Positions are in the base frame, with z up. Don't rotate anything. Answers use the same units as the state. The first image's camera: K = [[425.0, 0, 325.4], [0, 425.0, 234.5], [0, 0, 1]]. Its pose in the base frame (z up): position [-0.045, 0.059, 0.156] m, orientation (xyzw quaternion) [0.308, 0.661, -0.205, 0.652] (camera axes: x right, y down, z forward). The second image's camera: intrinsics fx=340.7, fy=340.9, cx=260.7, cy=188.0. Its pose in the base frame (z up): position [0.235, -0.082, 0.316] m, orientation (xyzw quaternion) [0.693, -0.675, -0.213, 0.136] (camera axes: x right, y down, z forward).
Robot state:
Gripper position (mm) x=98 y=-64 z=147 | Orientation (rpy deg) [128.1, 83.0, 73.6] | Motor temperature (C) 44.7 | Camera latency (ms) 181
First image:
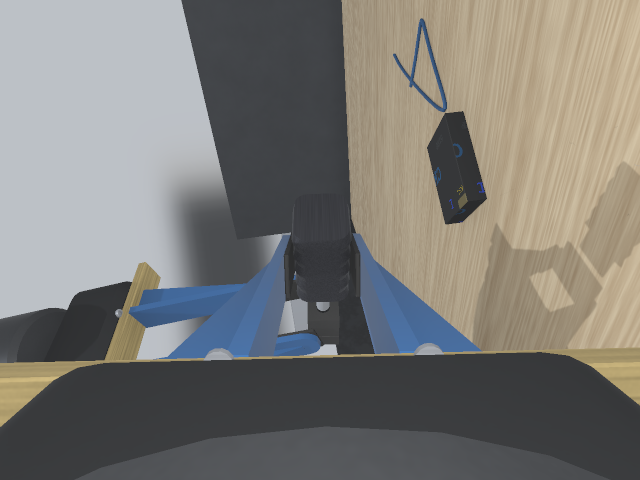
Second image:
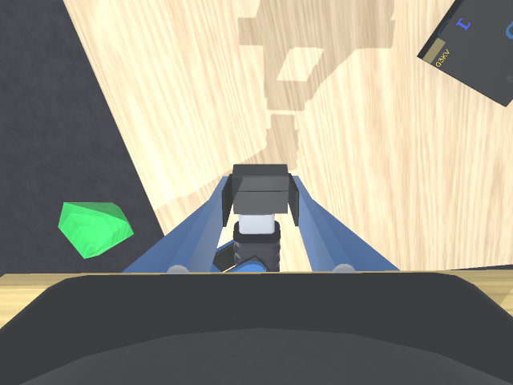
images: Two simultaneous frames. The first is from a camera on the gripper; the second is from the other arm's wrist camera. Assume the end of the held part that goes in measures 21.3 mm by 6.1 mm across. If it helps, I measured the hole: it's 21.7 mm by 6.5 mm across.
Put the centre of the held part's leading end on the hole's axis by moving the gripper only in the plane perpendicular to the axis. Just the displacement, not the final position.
x=0 y=-2 z=0
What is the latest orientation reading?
[128.1, 83.0, 73.6]
